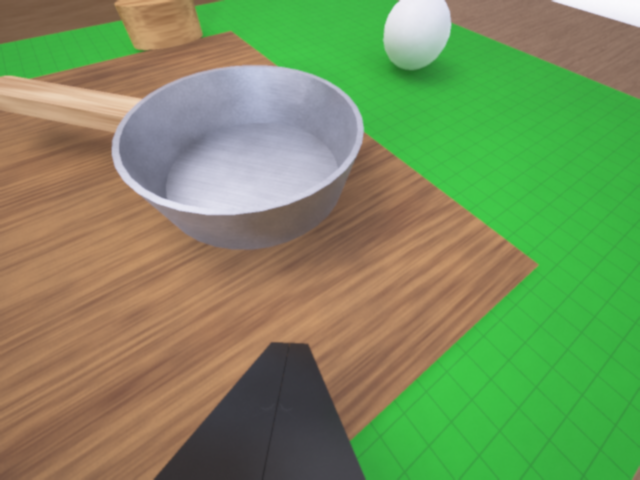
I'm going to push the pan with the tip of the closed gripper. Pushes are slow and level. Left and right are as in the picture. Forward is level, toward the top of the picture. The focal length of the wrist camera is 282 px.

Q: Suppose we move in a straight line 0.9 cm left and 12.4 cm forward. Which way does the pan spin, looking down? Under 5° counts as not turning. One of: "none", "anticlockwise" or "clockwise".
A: anticlockwise
